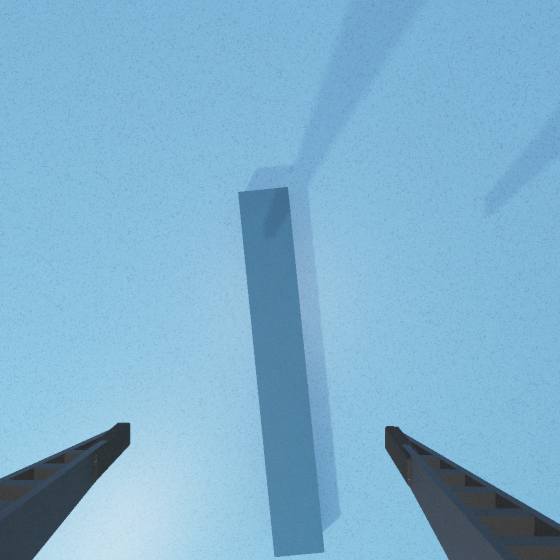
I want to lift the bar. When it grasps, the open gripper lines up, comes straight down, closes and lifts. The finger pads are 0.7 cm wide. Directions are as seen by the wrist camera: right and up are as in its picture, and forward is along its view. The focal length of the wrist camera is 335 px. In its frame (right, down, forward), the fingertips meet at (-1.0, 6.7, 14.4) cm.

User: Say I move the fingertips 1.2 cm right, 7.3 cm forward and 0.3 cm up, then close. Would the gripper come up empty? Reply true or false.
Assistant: true

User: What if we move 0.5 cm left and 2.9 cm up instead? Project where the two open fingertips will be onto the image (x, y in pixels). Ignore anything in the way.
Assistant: (118, 366) and (372, 370)

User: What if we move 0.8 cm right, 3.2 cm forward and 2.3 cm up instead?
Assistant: (172, 362) and (380, 365)
